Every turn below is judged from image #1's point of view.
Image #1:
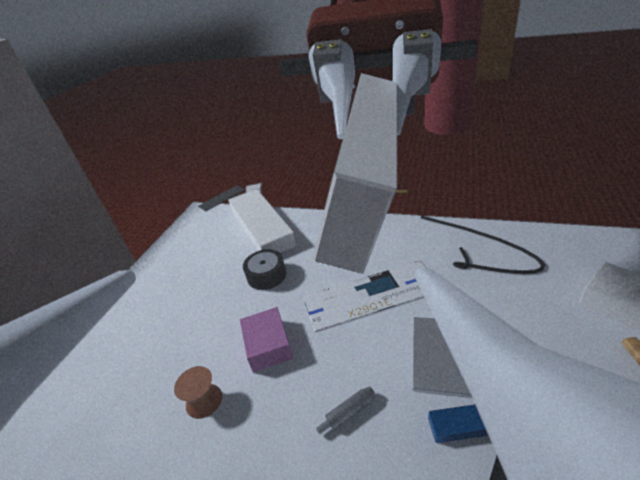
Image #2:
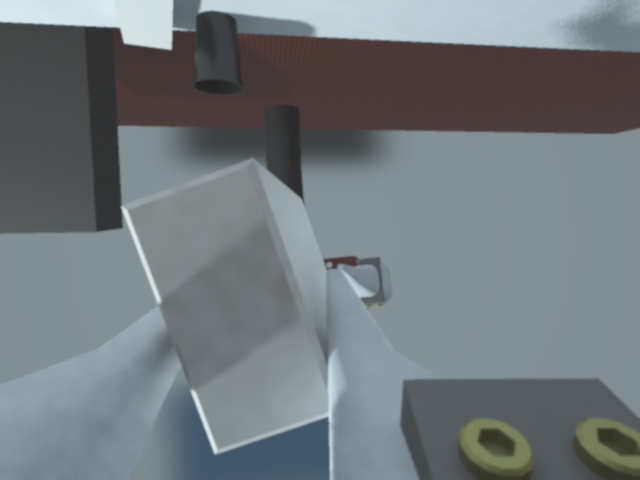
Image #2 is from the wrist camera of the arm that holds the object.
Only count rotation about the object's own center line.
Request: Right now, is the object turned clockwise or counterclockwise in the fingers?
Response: clockwise
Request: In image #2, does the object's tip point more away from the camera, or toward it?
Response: away
